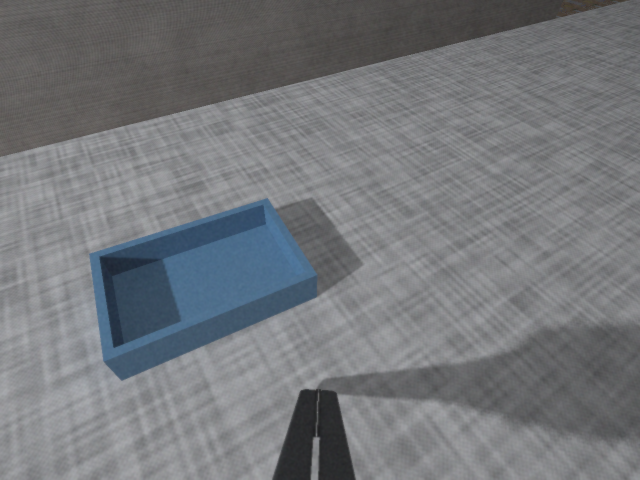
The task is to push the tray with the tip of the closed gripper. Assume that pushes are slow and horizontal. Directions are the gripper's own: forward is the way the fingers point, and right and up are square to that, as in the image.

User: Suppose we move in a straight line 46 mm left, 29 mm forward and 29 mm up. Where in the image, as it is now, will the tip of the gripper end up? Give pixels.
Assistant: (224, 300)

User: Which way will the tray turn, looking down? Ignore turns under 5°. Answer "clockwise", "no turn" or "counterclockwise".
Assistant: no turn
